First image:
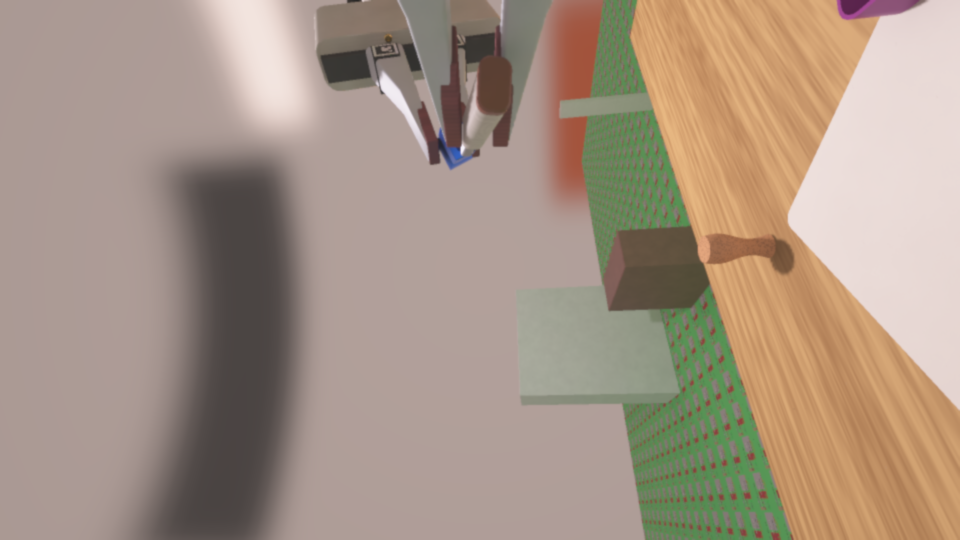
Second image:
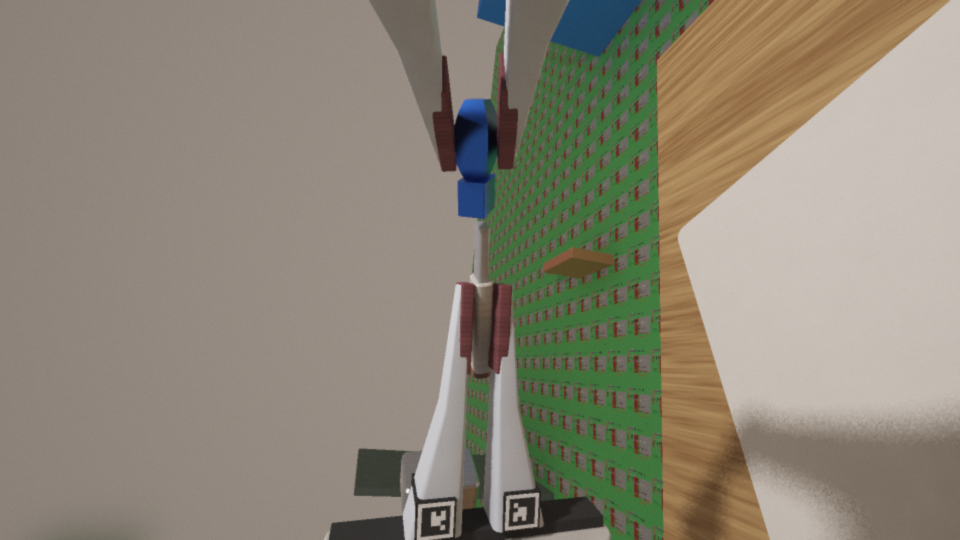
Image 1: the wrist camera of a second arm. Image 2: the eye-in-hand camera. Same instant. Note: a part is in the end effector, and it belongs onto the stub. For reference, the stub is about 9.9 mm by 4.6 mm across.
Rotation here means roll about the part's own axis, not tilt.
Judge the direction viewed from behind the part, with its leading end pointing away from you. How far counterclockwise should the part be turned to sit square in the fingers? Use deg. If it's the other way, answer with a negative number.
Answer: 17
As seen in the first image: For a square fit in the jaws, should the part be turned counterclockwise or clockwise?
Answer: clockwise
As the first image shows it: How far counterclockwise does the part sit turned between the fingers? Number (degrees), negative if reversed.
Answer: 17
